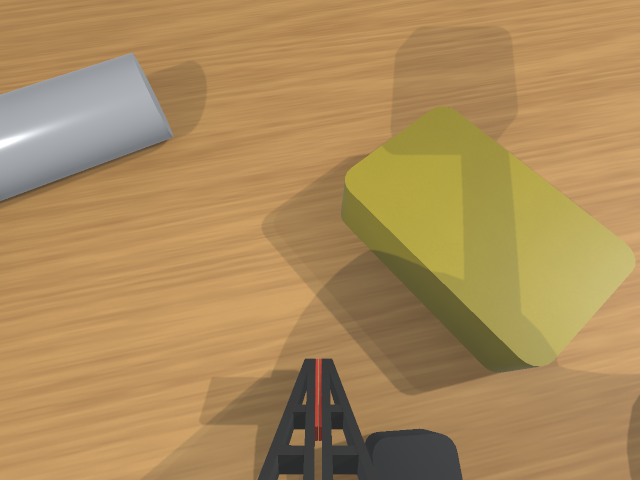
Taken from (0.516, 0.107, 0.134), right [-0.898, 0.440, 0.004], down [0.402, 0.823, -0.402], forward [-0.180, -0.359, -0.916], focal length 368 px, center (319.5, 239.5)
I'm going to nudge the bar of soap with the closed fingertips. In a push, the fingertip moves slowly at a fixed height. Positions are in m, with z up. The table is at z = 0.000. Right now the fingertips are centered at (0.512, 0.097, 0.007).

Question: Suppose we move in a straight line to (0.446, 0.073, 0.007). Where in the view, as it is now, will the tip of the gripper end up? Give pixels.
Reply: (445, 226)

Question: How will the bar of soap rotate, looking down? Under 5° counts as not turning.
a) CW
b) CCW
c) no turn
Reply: a

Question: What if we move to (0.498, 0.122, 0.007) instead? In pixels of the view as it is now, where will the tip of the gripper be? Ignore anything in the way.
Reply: (392, 419)

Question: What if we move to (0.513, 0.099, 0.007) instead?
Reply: (316, 373)
